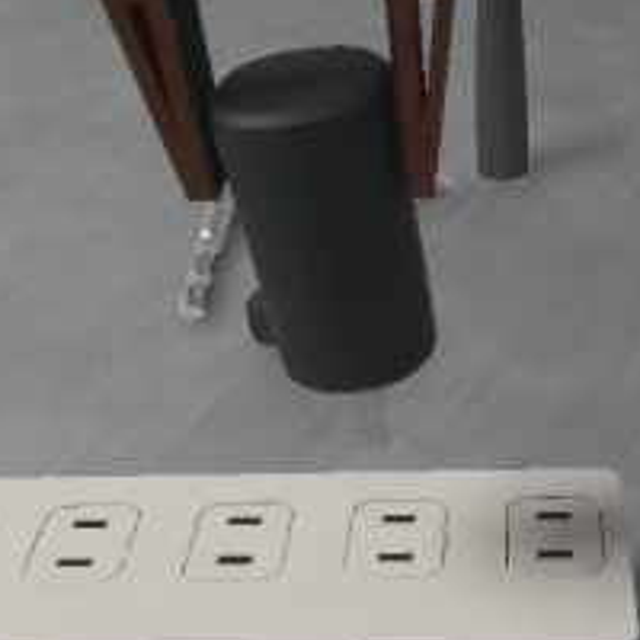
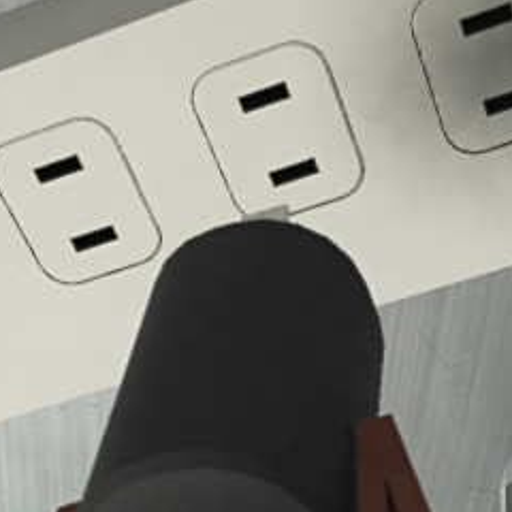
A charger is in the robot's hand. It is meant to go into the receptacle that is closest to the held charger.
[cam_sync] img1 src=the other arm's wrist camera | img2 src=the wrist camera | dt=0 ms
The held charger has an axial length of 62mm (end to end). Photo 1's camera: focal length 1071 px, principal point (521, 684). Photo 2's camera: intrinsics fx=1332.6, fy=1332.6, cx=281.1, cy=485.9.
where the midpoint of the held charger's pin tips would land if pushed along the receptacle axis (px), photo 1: (396, 547)
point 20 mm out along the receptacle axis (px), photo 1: (387, 460)
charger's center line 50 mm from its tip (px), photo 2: (233, 499)
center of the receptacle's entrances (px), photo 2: (279, 135)
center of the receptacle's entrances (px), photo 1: (397, 537)
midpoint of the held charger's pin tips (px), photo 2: (283, 253)
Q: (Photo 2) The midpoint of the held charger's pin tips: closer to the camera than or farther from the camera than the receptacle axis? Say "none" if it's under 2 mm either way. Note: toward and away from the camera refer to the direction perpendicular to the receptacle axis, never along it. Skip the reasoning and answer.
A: farther
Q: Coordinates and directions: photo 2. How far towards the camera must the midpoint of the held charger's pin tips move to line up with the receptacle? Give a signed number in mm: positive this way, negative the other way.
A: 2.9
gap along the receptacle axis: 29.9 mm
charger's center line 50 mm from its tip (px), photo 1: (317, 158)
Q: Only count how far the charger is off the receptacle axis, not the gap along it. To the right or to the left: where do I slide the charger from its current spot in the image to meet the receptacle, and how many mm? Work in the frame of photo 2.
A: To the left, 1.2 mm
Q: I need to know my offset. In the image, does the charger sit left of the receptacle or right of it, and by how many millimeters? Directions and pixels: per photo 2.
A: Right of it, 1.2 mm
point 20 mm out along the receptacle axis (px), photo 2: (276, 198)
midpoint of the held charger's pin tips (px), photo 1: (380, 428)
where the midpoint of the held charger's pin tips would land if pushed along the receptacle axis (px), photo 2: (286, 154)
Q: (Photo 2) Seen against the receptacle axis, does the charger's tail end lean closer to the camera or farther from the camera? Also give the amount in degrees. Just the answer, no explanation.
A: farther, 1 degree
